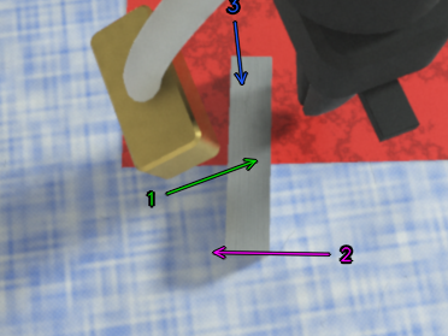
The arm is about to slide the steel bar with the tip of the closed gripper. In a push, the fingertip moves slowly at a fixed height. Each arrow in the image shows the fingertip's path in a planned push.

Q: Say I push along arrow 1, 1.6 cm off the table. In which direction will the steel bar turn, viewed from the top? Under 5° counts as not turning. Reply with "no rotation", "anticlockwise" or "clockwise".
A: anticlockwise
